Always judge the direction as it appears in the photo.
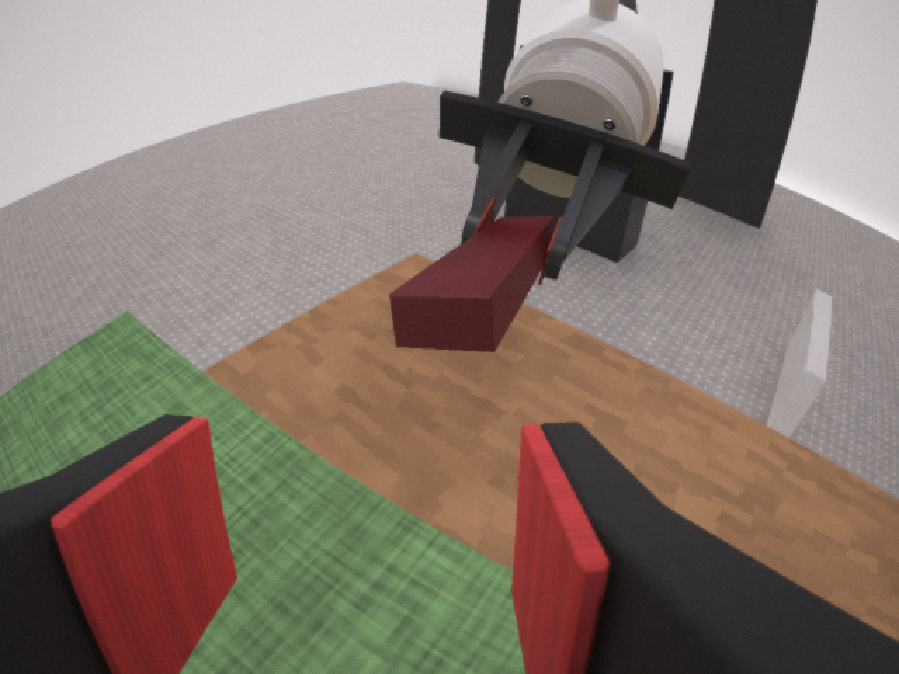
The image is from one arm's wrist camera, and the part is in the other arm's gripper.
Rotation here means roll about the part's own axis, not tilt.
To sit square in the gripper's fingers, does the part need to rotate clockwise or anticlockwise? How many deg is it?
19 degrees clockwise
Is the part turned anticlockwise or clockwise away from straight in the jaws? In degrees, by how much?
19 degrees anticlockwise
